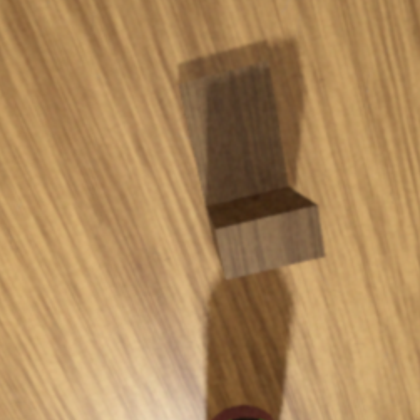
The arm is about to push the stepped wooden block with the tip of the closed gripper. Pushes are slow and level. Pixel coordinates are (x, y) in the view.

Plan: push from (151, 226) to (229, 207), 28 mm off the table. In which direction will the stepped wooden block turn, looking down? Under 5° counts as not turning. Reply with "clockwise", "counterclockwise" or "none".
none
